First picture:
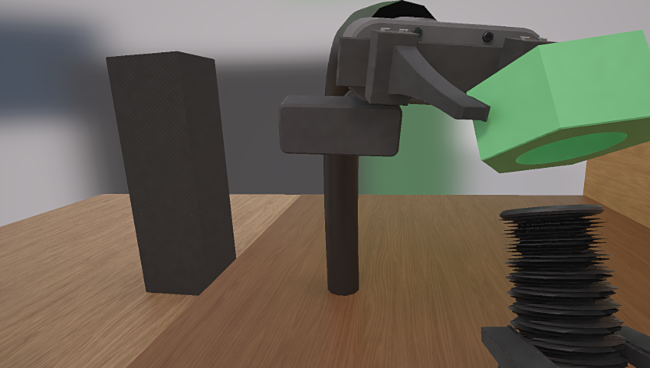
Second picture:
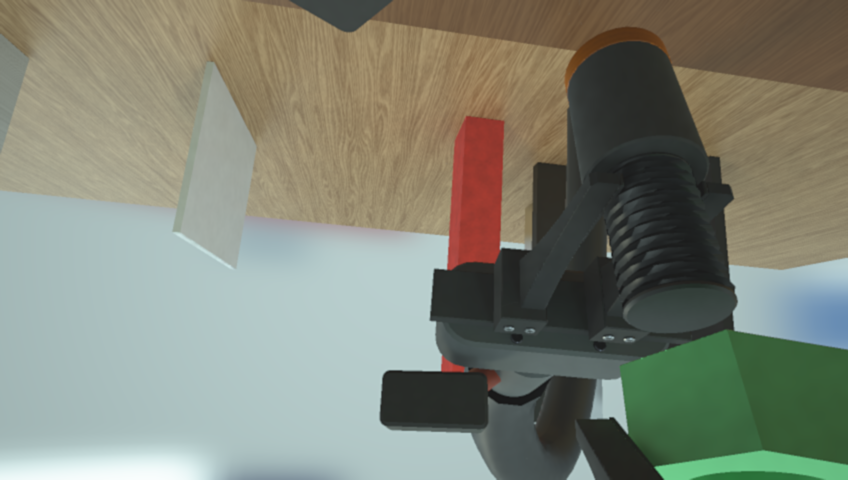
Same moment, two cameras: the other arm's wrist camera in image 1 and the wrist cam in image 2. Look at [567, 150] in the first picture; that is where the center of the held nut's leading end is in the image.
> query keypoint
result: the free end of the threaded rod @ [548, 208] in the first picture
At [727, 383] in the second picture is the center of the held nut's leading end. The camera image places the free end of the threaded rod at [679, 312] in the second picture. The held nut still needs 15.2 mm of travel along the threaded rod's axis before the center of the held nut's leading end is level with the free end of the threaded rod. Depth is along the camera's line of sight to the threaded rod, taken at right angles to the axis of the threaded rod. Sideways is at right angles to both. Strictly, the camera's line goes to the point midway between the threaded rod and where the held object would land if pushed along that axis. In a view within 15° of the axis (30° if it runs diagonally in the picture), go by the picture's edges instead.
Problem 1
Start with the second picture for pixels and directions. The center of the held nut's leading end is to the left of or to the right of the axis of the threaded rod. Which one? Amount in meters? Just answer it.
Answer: right, 0.0052 m

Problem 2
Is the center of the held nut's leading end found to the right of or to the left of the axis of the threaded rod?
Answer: right

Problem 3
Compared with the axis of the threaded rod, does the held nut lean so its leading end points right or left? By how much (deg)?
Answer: right, 1.4 degrees

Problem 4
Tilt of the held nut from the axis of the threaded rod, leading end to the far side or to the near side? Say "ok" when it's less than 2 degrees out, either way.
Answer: far side

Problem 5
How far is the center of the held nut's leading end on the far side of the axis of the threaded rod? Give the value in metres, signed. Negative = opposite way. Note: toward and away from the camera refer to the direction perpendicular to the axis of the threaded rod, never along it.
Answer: 0.0040

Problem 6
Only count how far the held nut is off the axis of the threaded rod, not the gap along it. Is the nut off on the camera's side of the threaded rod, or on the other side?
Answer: the other side
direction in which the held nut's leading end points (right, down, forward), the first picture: [0.10, 0.97, -0.24]
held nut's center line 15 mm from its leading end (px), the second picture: [749, 460]
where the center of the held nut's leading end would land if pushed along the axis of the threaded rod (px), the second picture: [707, 316]
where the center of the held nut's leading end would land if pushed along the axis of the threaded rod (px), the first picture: [575, 207]

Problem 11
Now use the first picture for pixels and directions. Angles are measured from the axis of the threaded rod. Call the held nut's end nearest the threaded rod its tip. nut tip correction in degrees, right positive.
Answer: -5.7

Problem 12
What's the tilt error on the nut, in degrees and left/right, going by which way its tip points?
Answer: 5.7° right
